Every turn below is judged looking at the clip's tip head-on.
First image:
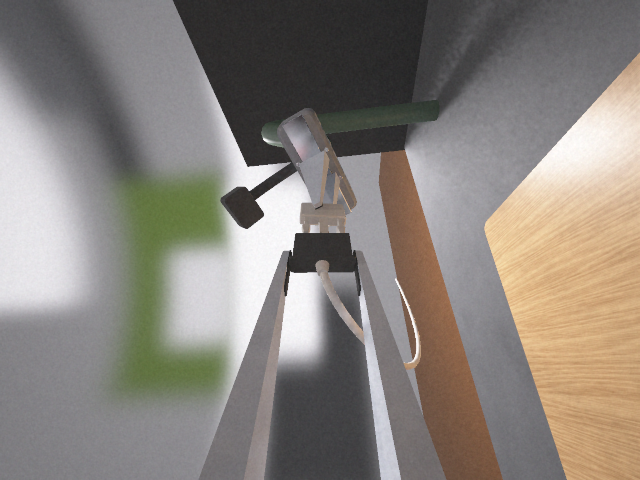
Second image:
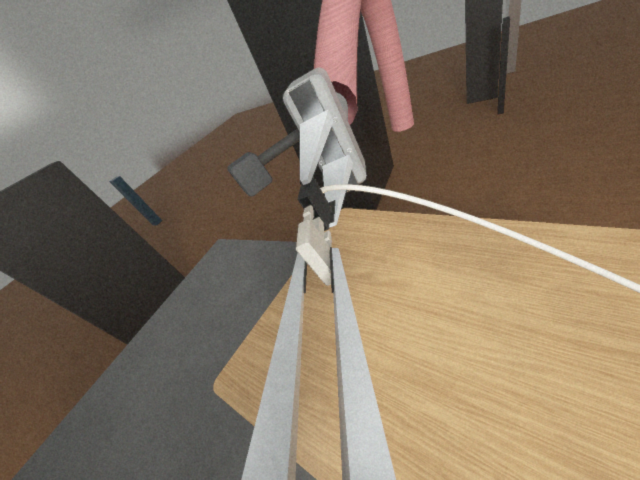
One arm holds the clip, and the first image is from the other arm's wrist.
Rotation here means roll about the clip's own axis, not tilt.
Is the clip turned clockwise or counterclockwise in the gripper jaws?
clockwise

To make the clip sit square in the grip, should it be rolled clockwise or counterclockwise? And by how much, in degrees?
31° counterclockwise
